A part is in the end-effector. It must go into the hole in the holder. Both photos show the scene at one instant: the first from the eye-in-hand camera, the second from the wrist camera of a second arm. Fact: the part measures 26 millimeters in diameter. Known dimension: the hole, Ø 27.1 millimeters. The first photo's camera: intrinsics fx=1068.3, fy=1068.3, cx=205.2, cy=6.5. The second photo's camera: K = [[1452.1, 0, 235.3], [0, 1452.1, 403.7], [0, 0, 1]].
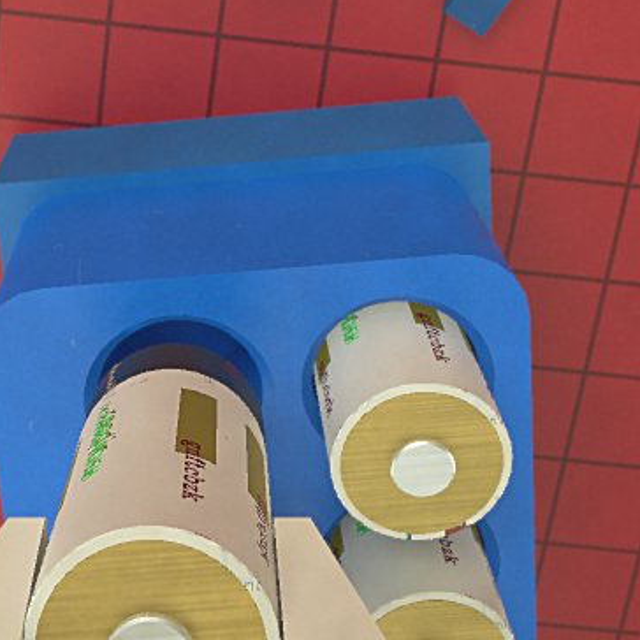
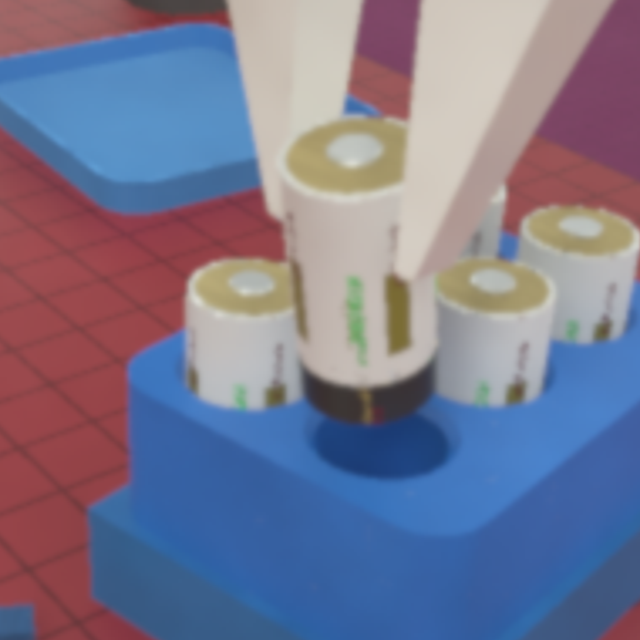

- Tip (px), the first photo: (175, 429)
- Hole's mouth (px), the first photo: (179, 401)
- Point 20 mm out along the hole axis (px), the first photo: (176, 485)
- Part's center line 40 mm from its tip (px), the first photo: (157, 593)
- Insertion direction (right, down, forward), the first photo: [0.00, -0.25, 0.97]
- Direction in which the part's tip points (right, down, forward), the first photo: [0.02, -0.05, 1.00]
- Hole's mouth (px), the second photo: (381, 433)
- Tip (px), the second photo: (368, 380)
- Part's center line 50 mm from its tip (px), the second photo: (354, 154)
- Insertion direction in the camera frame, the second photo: [-0.02, 0.84, 0.55]
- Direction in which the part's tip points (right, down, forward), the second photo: [0.11, 0.74, 0.66]
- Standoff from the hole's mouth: 14.9 mm
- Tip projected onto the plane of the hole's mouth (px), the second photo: (363, 445)
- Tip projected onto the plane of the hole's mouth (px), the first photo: (177, 370)
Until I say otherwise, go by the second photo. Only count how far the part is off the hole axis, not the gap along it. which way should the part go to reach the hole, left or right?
right
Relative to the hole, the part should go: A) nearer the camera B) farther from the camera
B
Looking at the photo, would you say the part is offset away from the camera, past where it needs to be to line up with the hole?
No
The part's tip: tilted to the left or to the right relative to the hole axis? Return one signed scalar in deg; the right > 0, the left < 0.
+6.2
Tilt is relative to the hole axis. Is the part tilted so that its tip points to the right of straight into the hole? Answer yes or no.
yes
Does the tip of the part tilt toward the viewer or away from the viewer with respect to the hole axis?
Away
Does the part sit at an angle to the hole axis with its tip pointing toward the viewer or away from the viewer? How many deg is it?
Away, 9.3°
